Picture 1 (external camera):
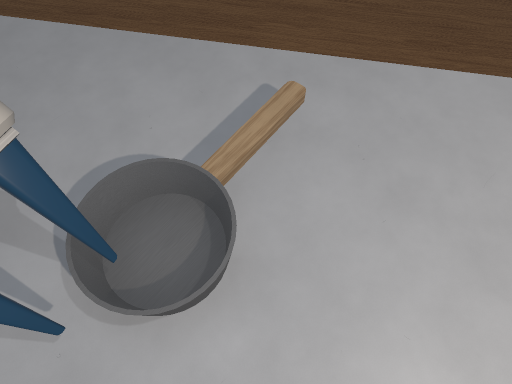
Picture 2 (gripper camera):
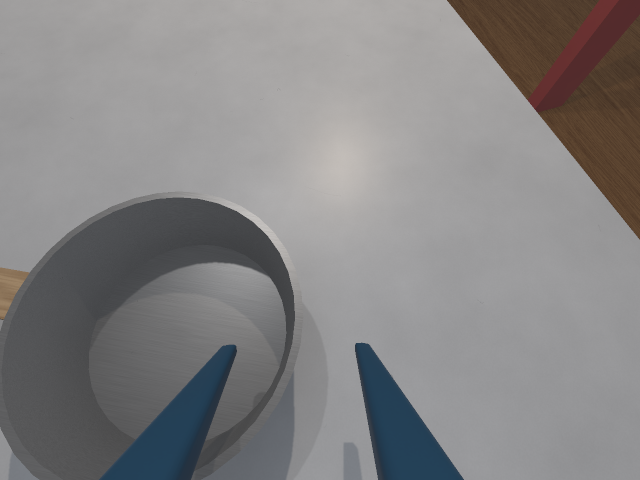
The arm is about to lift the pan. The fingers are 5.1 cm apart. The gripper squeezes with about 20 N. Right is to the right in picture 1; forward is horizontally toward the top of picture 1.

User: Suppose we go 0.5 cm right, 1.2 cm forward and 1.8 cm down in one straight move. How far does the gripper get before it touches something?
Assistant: All the way
